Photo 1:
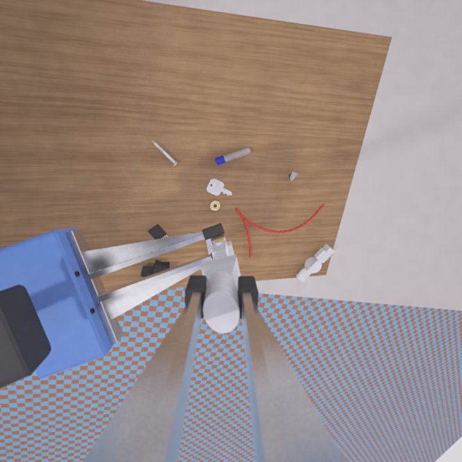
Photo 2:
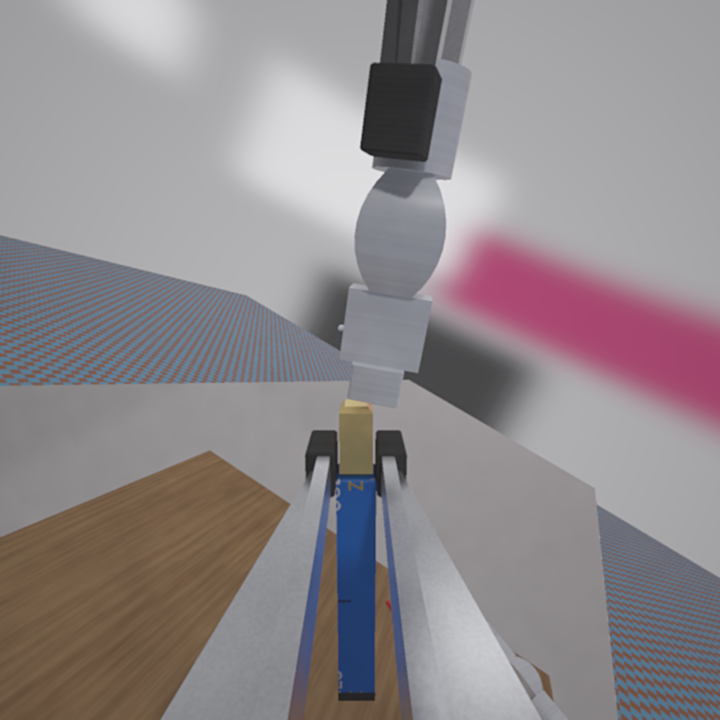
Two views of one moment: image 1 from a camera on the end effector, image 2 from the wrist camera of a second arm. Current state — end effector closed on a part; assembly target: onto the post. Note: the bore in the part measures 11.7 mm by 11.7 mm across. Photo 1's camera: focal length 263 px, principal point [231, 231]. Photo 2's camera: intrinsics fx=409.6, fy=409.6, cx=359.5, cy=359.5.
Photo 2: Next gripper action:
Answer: Swing the part's tail end 8.2° to the left and 7.6° further from the camera, pivoting on its leading end. Turn it 6.7° anticlockwise, as seen from its tail end. Shift the part 6 mm to the left. Then guide it straight on.

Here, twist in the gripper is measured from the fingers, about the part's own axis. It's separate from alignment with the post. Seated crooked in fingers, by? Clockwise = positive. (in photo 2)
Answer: -13.3°

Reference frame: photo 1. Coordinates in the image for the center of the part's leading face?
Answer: [223, 252]

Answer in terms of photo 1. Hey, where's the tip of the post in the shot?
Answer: [220, 245]

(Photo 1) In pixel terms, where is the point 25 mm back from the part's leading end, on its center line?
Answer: [223, 262]

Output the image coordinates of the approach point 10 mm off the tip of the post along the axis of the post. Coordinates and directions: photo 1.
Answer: [221, 246]

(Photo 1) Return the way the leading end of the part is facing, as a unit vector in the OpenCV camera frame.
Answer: [-0.02, -0.24, 0.97]

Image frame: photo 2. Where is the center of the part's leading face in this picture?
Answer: [374, 394]

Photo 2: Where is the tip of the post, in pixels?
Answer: [356, 402]

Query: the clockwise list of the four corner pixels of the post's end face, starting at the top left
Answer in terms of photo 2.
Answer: [345, 399], [367, 399], [367, 406], [344, 406]

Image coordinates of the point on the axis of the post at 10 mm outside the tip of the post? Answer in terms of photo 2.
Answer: [356, 374]

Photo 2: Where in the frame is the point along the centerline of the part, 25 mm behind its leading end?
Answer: [386, 322]

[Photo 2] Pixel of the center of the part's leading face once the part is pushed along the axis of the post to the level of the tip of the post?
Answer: [374, 402]

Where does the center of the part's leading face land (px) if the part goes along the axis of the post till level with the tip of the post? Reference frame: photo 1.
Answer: [223, 251]
